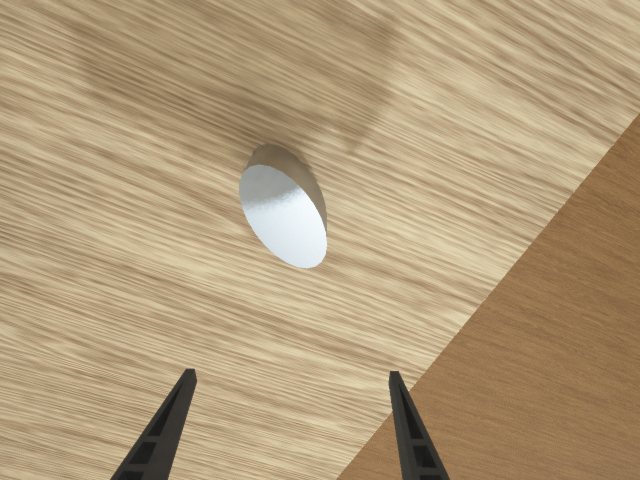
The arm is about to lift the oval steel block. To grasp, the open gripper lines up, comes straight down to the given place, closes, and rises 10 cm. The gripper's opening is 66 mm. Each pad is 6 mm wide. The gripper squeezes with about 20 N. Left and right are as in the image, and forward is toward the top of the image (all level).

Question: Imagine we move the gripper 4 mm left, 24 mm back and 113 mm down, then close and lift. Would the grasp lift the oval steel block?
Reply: No

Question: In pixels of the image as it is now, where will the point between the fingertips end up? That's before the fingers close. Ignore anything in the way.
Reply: [300, 257]

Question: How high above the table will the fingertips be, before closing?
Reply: 22 mm

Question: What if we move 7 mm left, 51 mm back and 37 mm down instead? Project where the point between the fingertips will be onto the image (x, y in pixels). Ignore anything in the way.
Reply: [286, 389]

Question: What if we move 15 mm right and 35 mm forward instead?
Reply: [338, 294]

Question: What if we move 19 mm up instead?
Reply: [288, 426]

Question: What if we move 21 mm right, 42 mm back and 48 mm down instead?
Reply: [345, 358]
